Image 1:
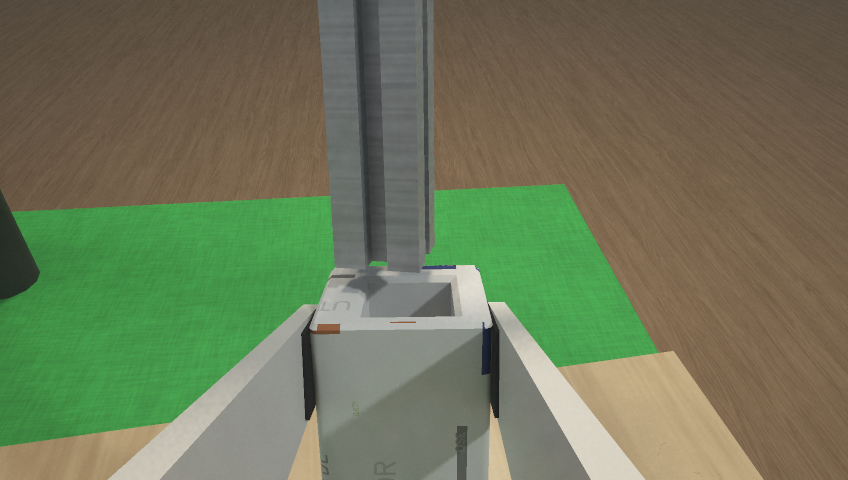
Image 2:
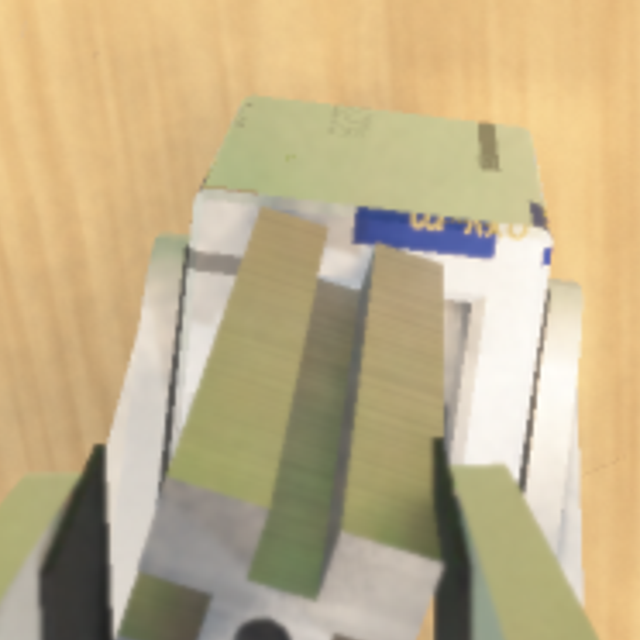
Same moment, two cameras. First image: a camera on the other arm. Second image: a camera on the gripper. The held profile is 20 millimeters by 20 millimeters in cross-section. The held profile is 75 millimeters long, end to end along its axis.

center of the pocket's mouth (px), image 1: x=408, y=294
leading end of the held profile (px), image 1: x=387, y=255
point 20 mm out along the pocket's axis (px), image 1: x=406, y=212
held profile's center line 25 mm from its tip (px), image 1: x=384, y=153
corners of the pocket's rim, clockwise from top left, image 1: x=367, y=278, x=450, y=277, x=455, y=313, x=359, y=314
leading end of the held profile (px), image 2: x=323, y=321
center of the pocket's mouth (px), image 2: x=365, y=385
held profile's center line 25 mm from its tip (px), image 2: x=308, y=402
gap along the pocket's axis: 6.6 mm
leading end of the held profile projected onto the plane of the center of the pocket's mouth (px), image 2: x=327, y=303
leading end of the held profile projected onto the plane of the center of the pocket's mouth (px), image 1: x=388, y=280
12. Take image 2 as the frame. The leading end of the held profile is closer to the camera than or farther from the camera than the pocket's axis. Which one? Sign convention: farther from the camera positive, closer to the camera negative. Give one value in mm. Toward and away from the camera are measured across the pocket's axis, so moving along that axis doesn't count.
-8.7
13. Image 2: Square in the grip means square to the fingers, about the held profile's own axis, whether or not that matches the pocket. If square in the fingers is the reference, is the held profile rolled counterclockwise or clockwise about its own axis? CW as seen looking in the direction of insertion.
clockwise
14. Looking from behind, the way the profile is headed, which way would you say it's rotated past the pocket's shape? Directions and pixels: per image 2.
Clockwise.
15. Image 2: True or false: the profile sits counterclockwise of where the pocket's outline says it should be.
False.
